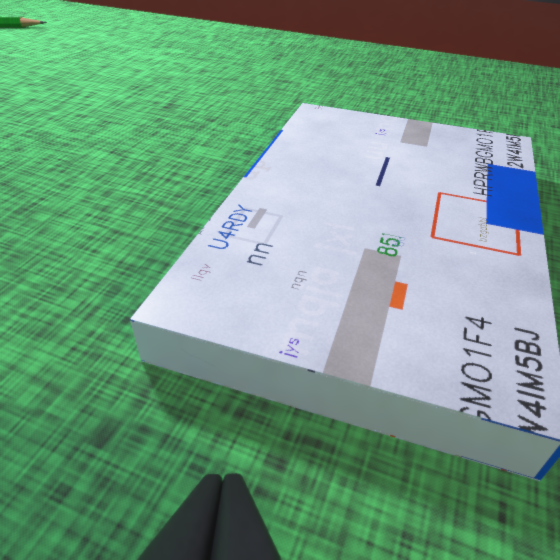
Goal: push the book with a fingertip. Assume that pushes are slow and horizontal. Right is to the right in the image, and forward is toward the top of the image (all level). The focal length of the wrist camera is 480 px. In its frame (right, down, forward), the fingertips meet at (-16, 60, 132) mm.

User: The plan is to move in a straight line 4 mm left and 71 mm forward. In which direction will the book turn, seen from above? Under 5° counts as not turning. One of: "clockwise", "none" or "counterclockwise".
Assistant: clockwise

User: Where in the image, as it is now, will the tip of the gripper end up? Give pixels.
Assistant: (228, 311)
